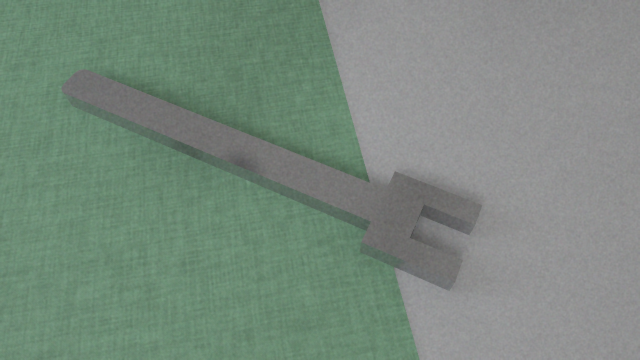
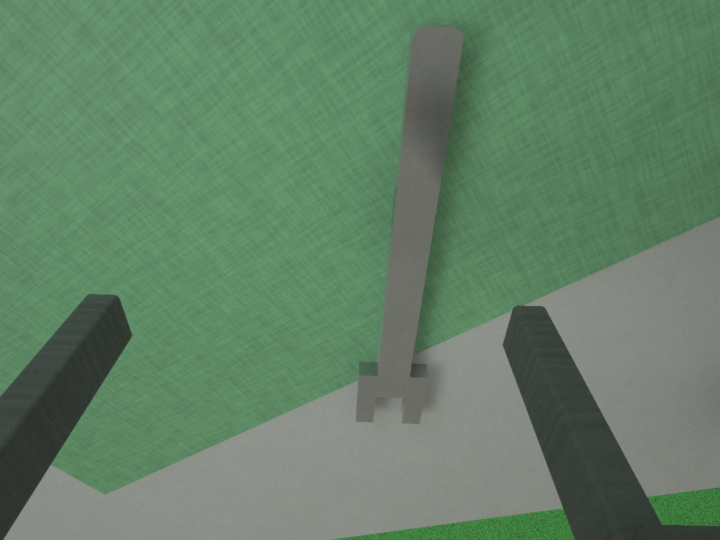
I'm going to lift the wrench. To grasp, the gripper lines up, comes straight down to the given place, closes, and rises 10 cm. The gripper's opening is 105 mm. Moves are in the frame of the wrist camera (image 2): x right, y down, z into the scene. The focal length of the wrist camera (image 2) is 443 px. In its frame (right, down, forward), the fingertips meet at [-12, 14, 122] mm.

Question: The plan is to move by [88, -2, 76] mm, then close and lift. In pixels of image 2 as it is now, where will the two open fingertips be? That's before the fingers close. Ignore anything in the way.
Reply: [414, 294] and [647, 301]

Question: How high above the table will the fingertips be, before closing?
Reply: 5 mm

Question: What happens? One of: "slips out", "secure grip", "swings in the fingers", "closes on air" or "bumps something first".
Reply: bumps something first

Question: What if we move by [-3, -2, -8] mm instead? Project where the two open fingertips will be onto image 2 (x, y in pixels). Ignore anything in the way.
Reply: [96, 312] and [505, 322]

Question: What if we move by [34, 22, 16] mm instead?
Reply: [261, 382] and [598, 391]
